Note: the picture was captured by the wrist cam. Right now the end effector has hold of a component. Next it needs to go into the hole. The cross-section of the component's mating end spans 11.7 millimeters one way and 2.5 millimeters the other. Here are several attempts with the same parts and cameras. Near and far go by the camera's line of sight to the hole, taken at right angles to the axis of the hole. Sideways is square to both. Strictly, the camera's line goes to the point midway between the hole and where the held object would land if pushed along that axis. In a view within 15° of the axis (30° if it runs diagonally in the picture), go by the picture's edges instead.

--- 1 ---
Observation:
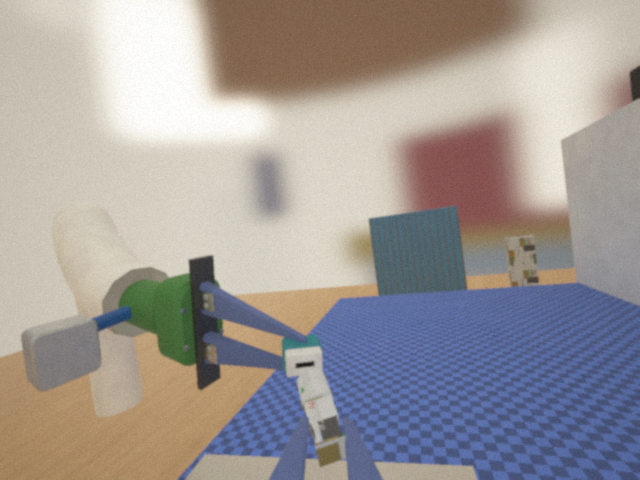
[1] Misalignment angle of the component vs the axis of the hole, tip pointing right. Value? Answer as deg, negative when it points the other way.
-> -0.2
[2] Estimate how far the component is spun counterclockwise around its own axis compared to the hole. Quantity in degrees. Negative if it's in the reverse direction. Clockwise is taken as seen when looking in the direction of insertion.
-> 10.4
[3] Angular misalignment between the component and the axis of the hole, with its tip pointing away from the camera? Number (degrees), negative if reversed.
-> 0.6
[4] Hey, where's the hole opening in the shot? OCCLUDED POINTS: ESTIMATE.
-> (304, 364)
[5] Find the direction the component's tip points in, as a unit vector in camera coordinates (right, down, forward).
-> [-0.20, -0.13, 0.97]

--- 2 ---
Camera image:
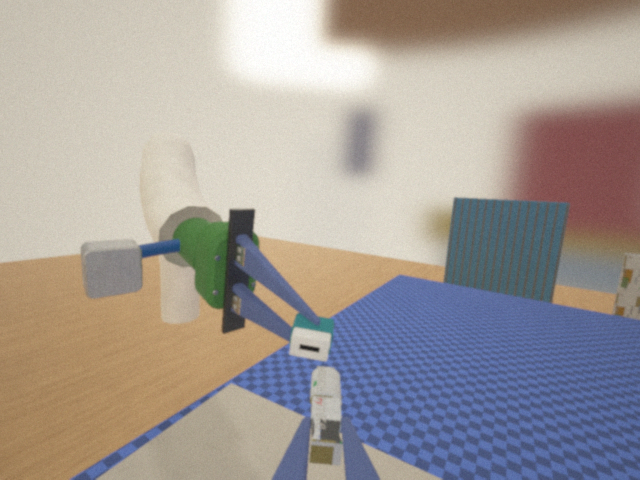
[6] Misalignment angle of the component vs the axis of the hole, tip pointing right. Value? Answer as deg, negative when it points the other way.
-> -3.0
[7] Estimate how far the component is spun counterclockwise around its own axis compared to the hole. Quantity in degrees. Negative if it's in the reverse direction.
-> 3.8
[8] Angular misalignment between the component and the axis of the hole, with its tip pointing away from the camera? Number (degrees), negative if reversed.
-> 6.7
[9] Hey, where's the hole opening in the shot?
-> (309, 348)
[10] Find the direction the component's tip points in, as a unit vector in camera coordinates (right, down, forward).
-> [0.02, -0.17, 0.99]

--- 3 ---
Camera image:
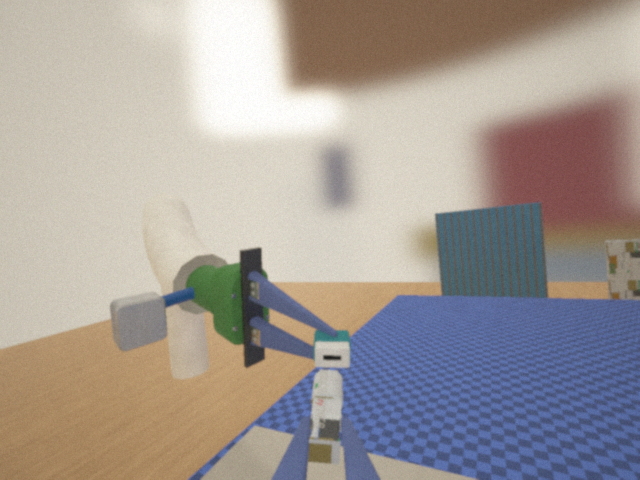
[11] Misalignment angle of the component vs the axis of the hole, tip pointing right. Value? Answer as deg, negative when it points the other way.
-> 2.3
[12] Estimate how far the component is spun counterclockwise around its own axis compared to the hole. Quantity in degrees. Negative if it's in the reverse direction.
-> -1.9
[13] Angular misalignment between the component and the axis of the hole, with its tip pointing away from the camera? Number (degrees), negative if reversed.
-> 2.9
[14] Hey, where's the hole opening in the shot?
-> (332, 357)
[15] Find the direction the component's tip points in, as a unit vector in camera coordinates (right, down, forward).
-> [0.06, -0.12, 0.99]

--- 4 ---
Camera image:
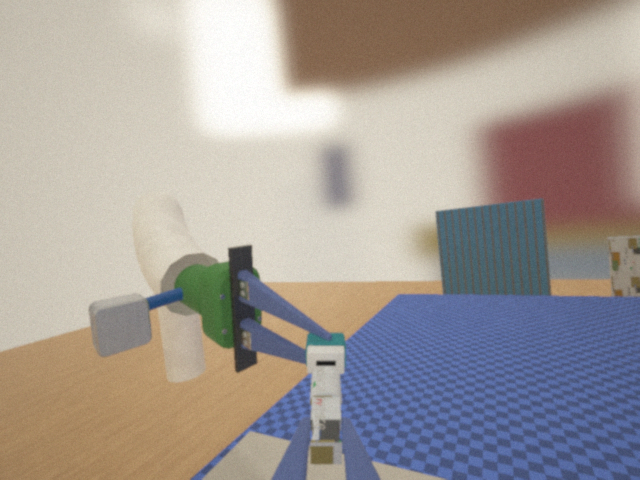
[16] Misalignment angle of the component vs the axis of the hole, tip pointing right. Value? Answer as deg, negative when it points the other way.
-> 0.0
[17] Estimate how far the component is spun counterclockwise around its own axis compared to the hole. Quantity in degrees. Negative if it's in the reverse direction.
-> 0.0
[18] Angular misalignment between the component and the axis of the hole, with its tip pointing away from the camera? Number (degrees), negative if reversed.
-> 0.0
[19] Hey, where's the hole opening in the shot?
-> (325, 363)
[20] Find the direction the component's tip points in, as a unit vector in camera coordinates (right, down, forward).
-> [0.02, -0.17, 0.99]

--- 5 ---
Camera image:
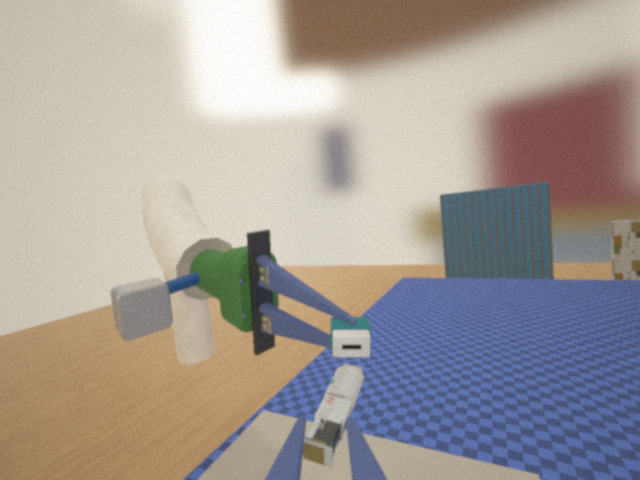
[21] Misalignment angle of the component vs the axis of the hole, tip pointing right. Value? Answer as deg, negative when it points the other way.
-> 19.2
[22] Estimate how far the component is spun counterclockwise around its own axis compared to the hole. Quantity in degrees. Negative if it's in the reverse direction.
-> 0.0
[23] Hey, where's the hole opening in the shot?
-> (351, 346)
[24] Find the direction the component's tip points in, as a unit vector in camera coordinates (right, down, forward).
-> [0.35, -0.22, 0.91]

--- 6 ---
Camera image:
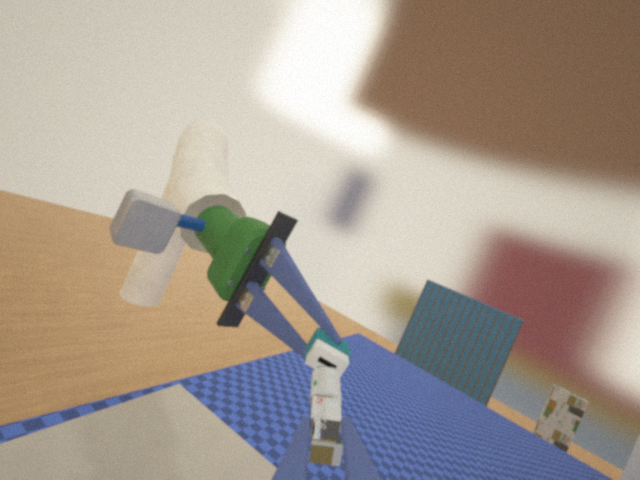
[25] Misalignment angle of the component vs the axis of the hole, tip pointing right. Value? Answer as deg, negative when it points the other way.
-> -1.9
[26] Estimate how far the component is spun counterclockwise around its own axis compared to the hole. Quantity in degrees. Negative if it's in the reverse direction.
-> 22.3
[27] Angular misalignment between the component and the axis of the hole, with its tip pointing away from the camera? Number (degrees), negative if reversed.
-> -2.9
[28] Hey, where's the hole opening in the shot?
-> (327, 363)
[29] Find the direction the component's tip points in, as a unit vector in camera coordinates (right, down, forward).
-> [0.02, -0.17, 0.99]

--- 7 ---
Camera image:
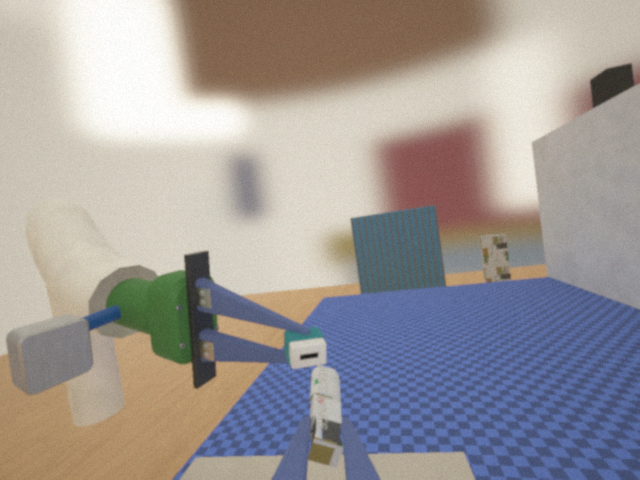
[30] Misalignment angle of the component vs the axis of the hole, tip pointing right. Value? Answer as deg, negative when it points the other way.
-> 15.9
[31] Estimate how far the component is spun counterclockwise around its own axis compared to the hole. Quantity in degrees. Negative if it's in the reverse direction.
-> -17.1
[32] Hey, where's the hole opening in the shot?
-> (309, 356)
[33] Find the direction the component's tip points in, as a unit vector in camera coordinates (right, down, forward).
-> [0.02, -0.17, 0.99]

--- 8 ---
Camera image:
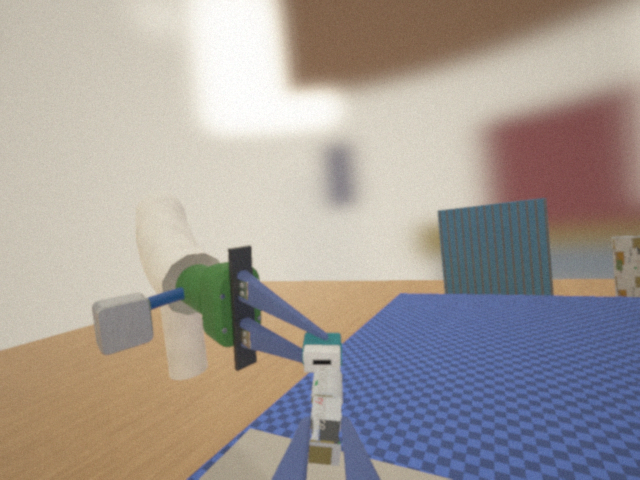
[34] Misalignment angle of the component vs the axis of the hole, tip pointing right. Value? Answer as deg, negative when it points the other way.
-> 1.5
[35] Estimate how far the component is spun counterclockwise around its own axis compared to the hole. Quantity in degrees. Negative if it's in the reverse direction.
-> -3.7
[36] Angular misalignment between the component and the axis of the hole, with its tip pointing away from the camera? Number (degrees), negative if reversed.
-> -0.6
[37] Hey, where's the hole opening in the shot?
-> (321, 362)
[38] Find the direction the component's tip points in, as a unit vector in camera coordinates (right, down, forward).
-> [0.05, -0.18, 0.98]
